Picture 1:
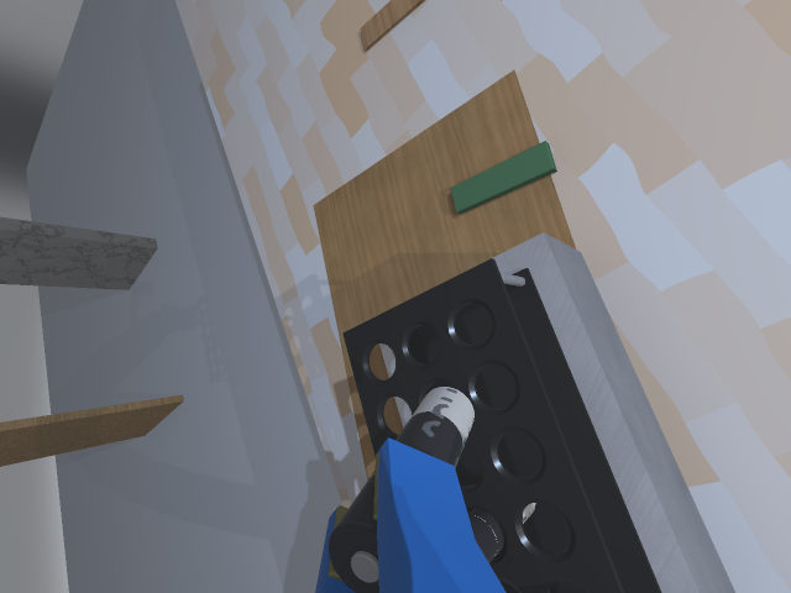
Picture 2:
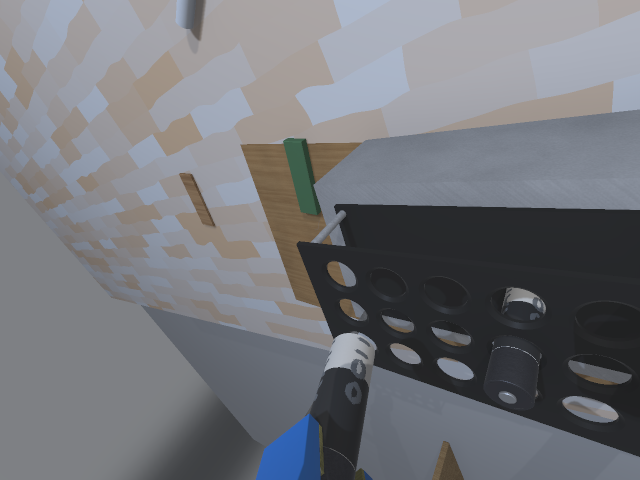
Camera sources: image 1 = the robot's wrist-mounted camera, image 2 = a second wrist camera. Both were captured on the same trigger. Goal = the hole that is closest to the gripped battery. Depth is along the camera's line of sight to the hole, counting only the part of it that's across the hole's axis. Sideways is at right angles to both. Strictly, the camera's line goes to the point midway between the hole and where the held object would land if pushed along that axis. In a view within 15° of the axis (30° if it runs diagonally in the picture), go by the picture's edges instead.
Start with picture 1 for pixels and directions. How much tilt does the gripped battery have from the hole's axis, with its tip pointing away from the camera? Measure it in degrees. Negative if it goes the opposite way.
8

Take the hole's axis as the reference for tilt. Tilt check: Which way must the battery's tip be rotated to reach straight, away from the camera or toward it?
The tip must be rotated 8° toward the camera.

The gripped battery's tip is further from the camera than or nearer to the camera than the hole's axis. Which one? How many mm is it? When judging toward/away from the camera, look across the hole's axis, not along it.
nearer, 1 mm

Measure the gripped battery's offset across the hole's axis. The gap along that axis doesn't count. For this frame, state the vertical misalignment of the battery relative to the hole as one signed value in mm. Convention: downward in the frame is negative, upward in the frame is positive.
-3 mm

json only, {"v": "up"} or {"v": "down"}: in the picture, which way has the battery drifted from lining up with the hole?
{"v": "down"}
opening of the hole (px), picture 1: (493, 387)
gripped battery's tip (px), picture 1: (448, 410)
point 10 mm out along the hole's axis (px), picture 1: (483, 390)
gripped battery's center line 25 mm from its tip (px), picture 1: (426, 451)
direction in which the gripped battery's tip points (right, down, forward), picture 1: [0.37, -0.21, 0.91]
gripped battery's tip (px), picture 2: (353, 349)
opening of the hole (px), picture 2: (386, 285)
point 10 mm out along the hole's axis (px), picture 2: (378, 298)
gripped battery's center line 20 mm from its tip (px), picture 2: (343, 388)
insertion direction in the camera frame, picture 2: [0.52, -0.57, 0.63]
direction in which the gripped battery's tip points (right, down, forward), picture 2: [0.27, -0.44, 0.86]
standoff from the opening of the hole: 41 mm
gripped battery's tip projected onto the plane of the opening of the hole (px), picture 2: (391, 285)
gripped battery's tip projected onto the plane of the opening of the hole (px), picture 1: (496, 392)

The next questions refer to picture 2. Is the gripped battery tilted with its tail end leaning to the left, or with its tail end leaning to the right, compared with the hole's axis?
right

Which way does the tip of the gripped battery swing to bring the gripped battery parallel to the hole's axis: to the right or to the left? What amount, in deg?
right, 12 degrees

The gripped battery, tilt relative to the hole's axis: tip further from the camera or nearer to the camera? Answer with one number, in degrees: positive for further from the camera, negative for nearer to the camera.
17

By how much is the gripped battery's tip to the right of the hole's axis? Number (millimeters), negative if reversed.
2

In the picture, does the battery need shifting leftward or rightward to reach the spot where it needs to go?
It needs shifting leftward.

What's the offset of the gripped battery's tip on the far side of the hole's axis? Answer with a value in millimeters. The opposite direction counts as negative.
-2

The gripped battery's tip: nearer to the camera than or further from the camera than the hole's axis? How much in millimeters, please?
nearer, 2 mm
